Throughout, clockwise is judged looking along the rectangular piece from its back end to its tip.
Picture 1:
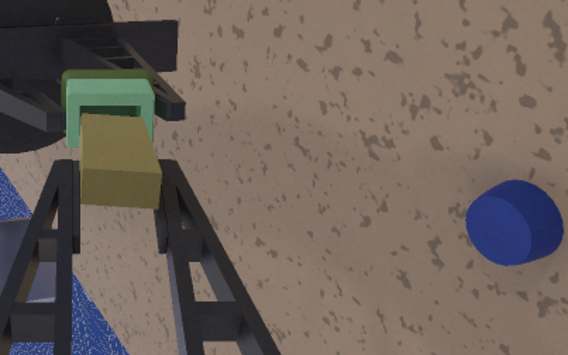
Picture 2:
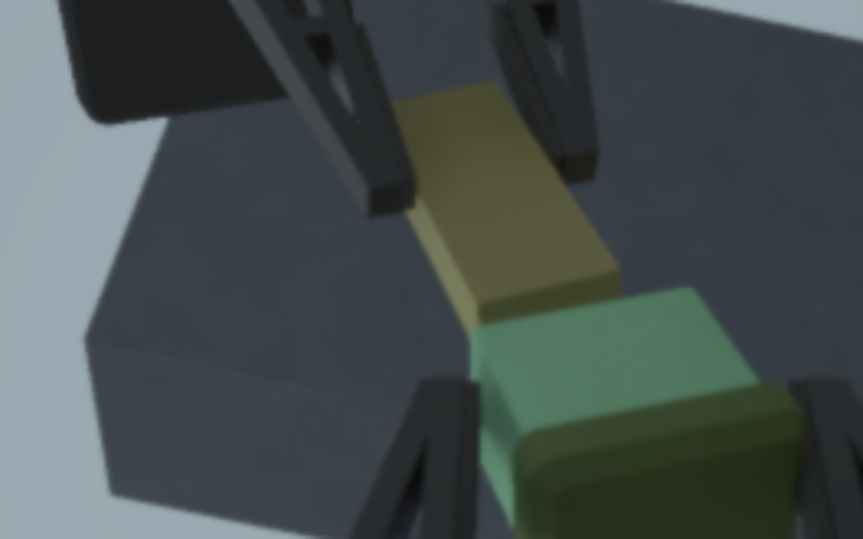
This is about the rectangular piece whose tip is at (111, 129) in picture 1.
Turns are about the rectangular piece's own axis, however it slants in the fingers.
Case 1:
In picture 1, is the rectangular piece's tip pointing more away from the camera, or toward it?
away

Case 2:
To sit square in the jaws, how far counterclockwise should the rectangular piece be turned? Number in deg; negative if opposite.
+4
